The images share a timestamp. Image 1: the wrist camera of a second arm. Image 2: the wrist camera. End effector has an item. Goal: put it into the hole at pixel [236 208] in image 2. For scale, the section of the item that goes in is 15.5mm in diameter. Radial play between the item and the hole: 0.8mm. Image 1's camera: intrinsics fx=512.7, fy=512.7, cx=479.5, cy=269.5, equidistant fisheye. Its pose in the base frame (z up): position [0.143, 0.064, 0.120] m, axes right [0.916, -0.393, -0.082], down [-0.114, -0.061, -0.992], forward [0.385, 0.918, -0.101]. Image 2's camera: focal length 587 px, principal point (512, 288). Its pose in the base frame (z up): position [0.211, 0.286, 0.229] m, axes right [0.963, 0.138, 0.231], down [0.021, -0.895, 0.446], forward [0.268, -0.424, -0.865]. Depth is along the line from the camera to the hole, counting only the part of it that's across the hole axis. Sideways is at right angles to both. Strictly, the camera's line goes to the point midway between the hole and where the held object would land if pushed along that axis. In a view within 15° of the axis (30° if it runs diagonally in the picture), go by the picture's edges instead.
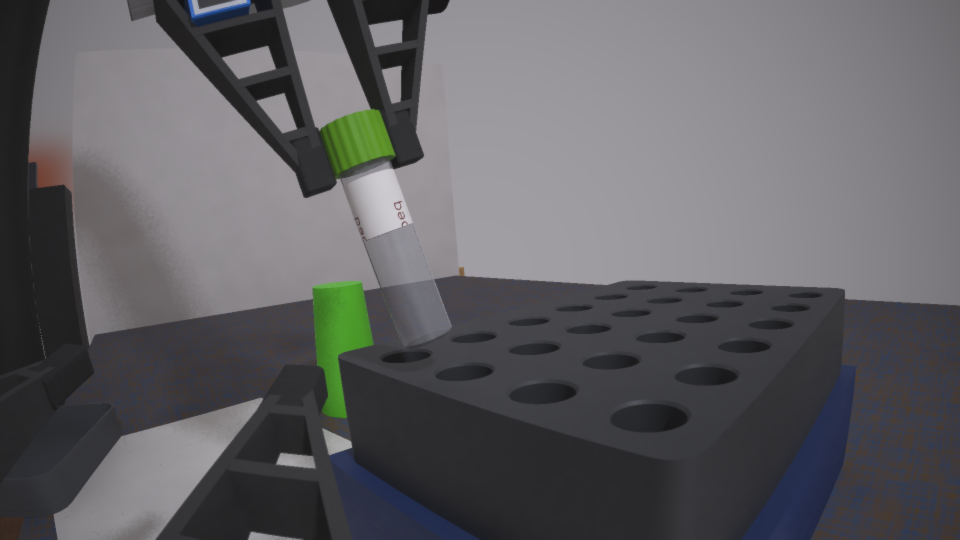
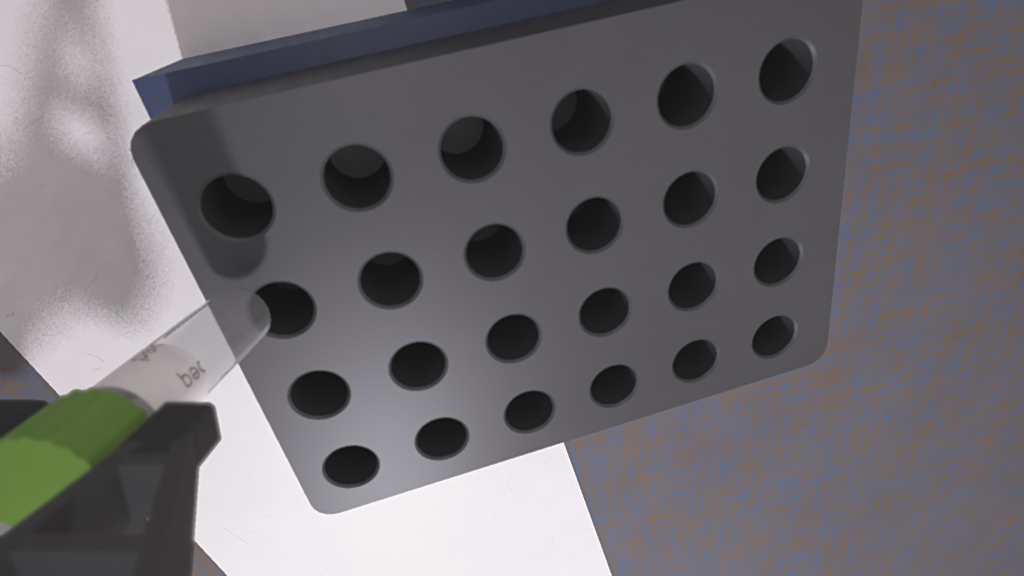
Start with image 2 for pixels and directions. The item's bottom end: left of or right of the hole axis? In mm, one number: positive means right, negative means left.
10.5
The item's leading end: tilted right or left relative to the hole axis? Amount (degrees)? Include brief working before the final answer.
Leading end at (241, 314)
50 mm back along its center line: (117, 425)
If it were straight, that would be at (195, 446)
The difference has a component of 81.8 px left
At about 6.22 px/mm, that's 81.8 / 6.22 = 13.2 mm
Its back end leans asin(13.2 / 50) = 15° that way, so its leading end points right
Answer: 15° right
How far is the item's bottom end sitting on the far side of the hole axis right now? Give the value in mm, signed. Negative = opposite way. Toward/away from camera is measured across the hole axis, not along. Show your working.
Image 2: leading end at (241, 314), hole at (236, 208)
Image 1: leading end at (428, 338), hole at (405, 355)
Let g be the gap along the axis, d the offset away from image 2's camera, and s the offset to the right in image 2
s ≈ 10.5 mm
In image 2 it looks 23.8 mm out along the axis: 0.37 g + 0.93 d - 0.08 s = 23.8
In image 1 it looks 4.2 mm out along the axis: 0.97 g - 0.25 d - 0.04 s = 4.2
Solving: g = 10.5 mm, d = 22.3 mm
Answer: 22.3
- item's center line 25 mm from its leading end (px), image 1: (397, 259)
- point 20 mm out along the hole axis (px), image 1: (399, 298)
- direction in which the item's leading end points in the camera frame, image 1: [0.34, 0.93, 0.12]
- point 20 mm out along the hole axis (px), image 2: (221, 237)
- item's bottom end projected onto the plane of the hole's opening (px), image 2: (248, 295)
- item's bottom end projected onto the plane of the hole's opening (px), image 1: (431, 372)
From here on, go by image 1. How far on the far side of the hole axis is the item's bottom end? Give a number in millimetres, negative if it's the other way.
-23.6
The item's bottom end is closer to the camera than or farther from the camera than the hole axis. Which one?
closer
